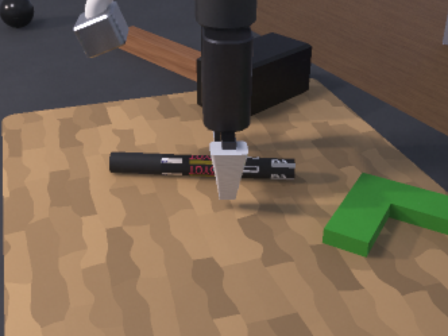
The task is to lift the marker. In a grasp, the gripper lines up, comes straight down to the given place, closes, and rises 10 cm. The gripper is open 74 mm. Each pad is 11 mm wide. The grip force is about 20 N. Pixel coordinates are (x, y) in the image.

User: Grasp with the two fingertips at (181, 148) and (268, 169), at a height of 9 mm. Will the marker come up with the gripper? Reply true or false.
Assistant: false
